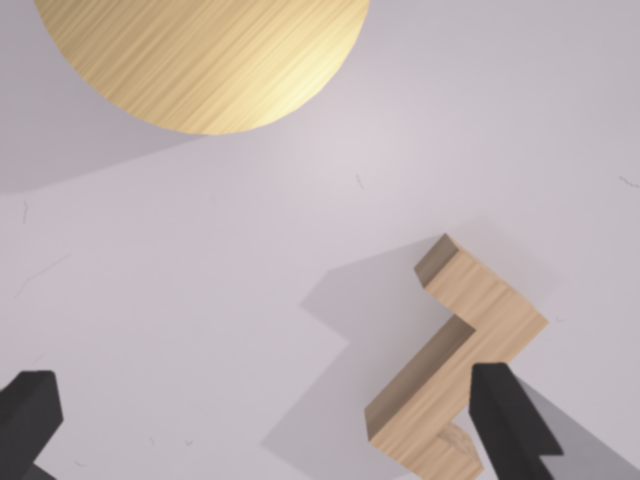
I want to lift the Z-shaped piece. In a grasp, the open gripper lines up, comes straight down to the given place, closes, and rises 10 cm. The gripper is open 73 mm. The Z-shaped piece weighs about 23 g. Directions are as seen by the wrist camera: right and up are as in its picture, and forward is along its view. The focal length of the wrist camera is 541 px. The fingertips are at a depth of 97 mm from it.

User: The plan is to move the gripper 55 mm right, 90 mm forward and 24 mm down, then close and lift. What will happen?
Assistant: It's held firmly, and lifts cleanly.

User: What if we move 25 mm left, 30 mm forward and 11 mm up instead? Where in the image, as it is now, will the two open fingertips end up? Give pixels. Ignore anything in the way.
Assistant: (14, 311) and (325, 305)

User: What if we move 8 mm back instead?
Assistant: (36, 410) and (483, 402)
